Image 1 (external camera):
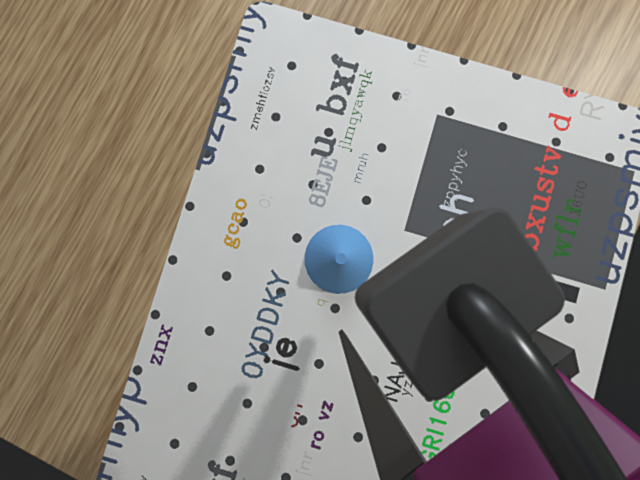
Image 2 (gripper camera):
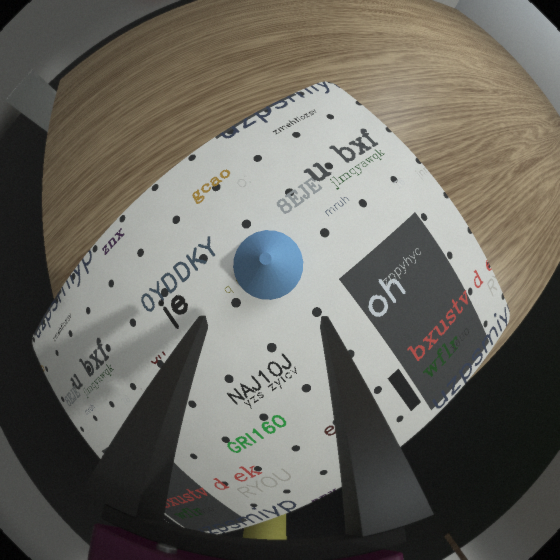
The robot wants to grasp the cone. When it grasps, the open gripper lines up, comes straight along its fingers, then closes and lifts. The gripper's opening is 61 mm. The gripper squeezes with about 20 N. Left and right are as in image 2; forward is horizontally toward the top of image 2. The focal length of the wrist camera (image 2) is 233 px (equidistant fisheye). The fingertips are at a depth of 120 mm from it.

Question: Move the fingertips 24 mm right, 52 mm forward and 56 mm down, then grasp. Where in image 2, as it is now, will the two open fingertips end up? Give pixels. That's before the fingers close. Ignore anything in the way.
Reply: (260, 246) and (337, 246)

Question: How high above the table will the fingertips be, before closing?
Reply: 19 mm

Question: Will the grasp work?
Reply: No
